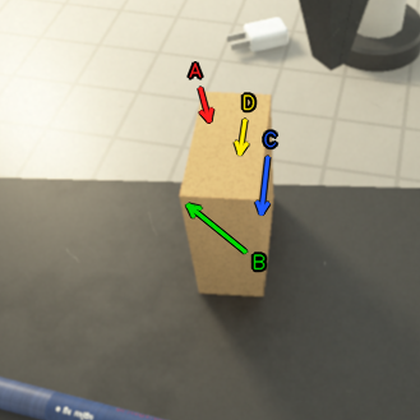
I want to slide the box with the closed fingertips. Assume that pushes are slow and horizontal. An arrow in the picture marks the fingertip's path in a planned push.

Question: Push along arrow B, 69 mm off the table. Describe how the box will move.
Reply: It slides, and turns clockwise by about 30° (seen from above).

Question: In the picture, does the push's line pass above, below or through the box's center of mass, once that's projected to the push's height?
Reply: Below it

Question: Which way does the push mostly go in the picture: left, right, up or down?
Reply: left

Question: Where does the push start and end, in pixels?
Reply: From [245, 251] to [188, 205]
